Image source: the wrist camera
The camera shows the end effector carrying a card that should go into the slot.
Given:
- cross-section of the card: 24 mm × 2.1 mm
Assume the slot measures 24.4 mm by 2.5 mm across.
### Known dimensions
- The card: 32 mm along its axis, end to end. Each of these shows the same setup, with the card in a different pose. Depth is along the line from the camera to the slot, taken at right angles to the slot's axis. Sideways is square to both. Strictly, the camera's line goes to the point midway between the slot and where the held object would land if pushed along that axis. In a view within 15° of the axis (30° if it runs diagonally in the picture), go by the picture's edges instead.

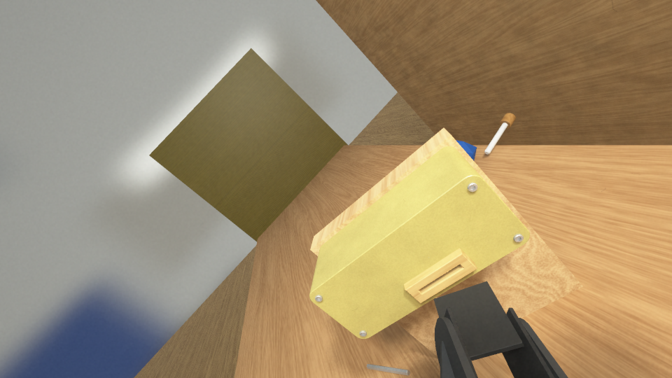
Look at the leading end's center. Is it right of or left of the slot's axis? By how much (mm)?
6.7 mm right
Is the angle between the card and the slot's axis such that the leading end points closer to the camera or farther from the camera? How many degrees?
3.7° farther
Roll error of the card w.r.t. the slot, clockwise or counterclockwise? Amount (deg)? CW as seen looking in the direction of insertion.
16.8° clockwise
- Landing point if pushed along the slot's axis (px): (452, 271)

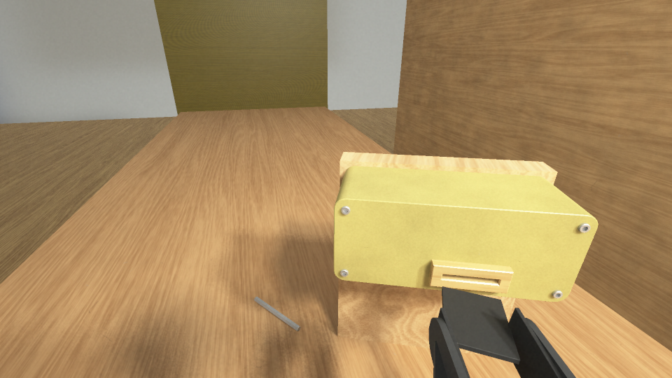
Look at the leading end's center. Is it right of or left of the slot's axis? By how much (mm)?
2.1 mm left
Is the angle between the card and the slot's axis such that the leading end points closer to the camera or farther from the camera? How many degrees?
9.1° farther
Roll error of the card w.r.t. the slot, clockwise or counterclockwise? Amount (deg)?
2.2° clockwise
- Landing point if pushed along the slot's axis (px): (467, 285)

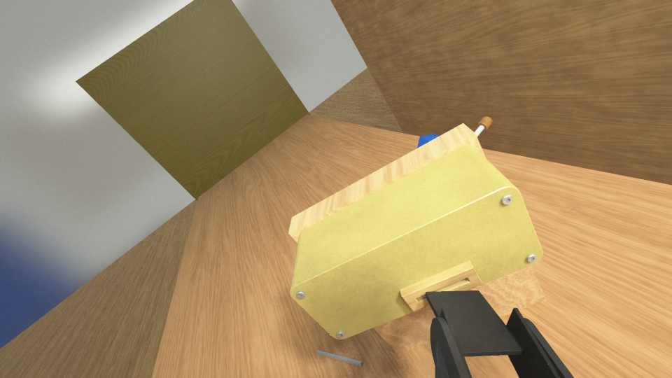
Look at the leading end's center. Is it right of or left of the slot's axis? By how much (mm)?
3.6 mm right
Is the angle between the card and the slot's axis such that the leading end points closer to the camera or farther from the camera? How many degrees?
8.0° farther
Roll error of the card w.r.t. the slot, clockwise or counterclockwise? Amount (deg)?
33.9° clockwise
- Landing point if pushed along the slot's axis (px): (450, 289)

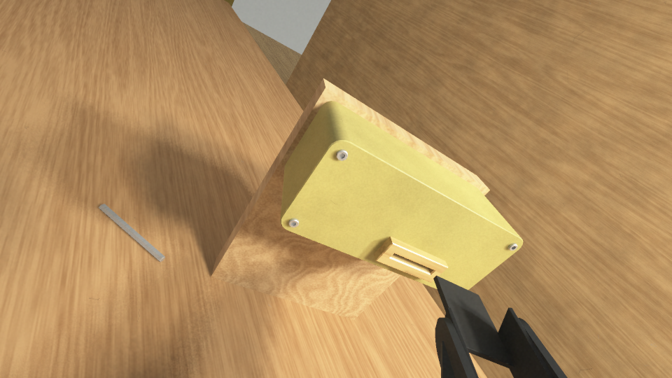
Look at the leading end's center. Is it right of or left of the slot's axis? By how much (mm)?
13.1 mm right
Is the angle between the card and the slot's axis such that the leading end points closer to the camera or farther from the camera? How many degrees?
6.5° farther
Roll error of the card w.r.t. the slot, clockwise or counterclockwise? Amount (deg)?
2.7° counterclockwise
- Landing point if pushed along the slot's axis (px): (446, 268)

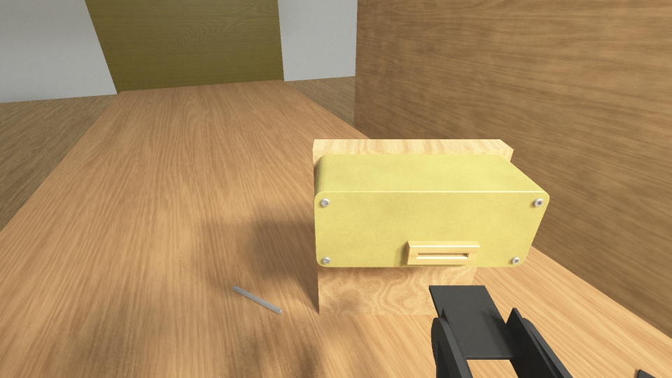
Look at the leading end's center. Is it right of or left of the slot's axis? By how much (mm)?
0.0 mm
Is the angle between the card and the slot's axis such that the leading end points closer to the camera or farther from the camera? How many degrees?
0.0°
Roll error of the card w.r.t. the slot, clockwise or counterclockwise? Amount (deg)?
0.0°
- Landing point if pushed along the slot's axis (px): (442, 255)

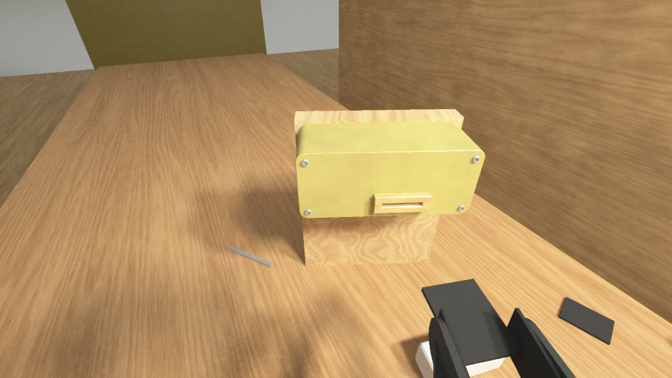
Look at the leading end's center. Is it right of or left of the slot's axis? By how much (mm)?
6.3 mm right
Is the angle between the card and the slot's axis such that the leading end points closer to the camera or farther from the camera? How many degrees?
4.2° closer
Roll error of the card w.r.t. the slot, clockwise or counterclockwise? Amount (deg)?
0.5° counterclockwise
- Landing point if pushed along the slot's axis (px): (411, 199)

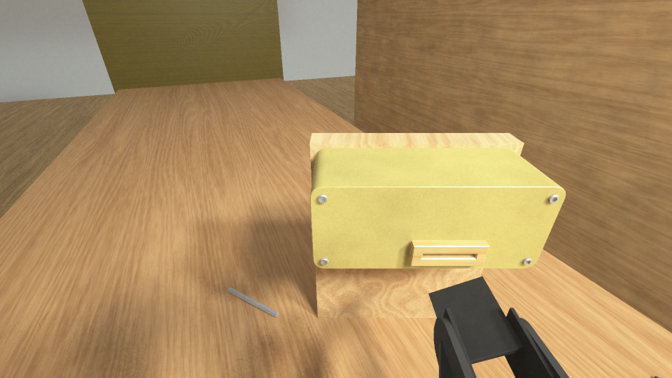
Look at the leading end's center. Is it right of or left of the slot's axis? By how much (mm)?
2.9 mm left
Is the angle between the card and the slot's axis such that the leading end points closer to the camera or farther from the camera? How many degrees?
0.9° closer
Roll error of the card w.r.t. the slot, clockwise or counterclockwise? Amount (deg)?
25.5° counterclockwise
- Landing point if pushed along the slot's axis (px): (447, 267)
